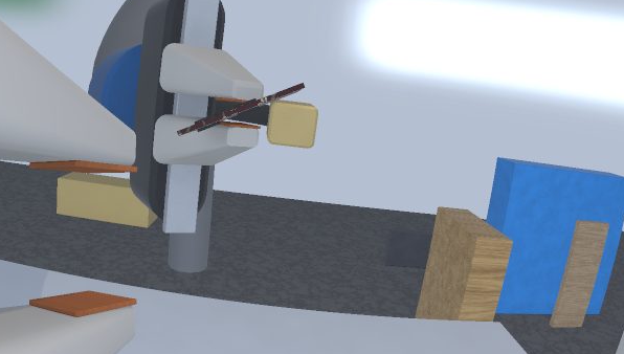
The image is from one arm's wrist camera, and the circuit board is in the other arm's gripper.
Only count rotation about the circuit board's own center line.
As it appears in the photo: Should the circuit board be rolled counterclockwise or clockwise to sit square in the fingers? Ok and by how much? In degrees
27 deg clockwise
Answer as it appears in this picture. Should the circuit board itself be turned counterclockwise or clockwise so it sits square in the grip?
Clockwise
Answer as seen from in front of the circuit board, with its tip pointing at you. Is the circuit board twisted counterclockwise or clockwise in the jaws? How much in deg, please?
27 deg counterclockwise
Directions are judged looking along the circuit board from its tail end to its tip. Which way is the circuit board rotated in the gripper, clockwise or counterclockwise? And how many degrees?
27 deg clockwise
